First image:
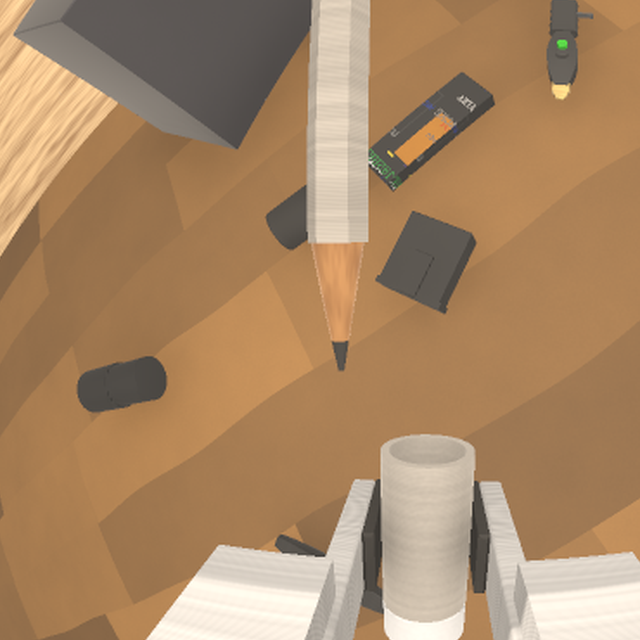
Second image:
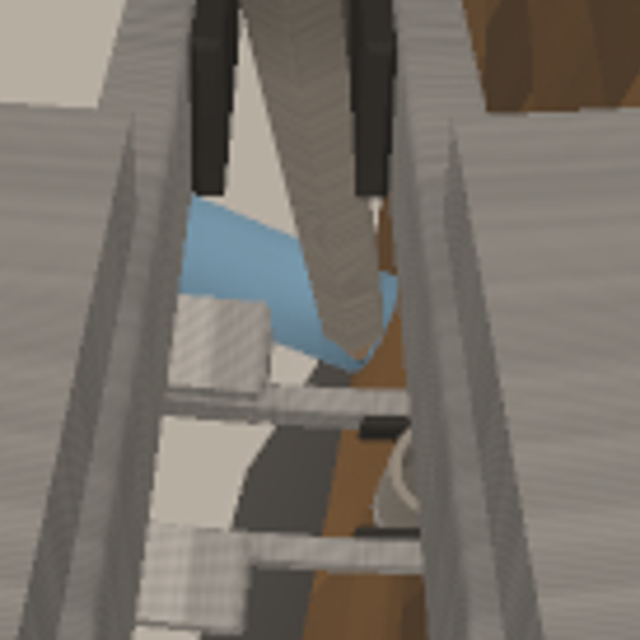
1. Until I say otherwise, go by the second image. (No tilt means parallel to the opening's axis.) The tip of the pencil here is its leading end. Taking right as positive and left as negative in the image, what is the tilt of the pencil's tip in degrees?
6°

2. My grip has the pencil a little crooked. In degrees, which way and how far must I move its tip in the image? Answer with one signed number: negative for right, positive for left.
6°

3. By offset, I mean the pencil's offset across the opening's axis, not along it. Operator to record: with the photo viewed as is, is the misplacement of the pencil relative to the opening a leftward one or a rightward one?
Leftward

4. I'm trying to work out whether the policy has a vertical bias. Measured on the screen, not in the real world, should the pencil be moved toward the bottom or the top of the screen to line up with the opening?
Bottom

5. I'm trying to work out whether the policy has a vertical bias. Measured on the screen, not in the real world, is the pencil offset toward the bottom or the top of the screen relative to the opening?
Top

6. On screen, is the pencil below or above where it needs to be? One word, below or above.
above
